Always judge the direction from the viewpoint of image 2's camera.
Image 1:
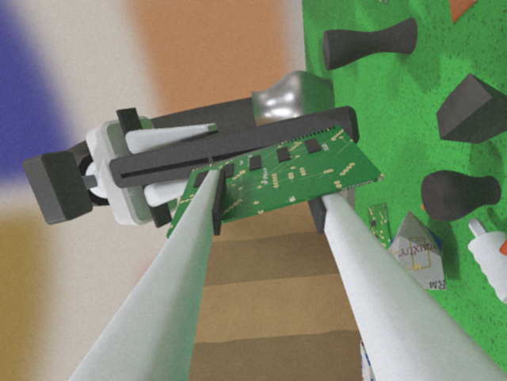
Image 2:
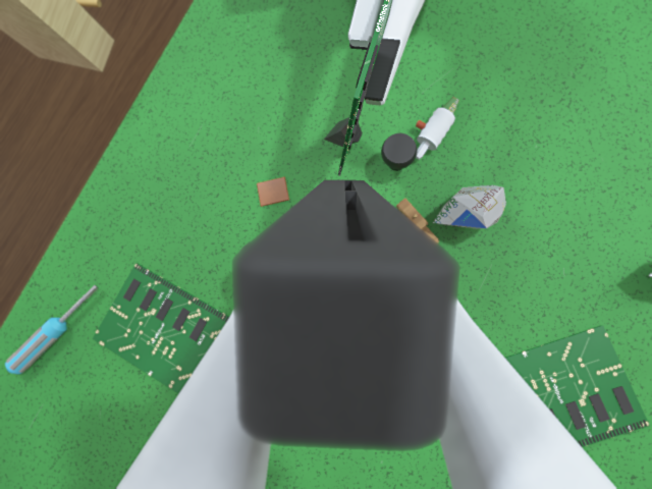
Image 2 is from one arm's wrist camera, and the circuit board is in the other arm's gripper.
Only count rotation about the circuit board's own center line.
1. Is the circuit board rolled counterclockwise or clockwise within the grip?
Clockwise

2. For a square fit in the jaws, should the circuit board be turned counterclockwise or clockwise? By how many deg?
17° counterclockwise
